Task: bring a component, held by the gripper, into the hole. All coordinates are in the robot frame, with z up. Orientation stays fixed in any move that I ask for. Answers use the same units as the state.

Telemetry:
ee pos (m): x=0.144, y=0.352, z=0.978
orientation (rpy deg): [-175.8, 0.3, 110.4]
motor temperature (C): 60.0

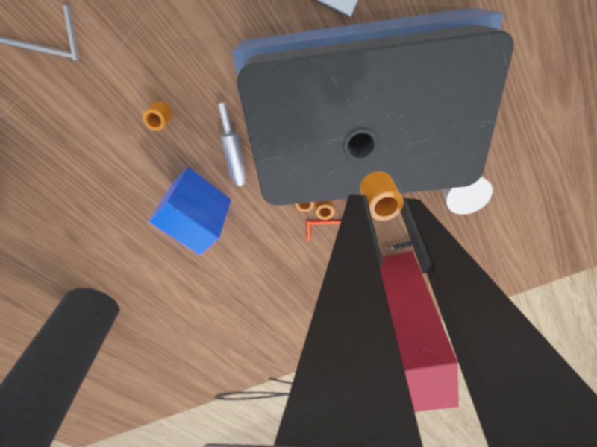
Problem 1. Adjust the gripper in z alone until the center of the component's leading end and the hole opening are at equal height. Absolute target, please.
x=0.144, y=0.352, z=0.943
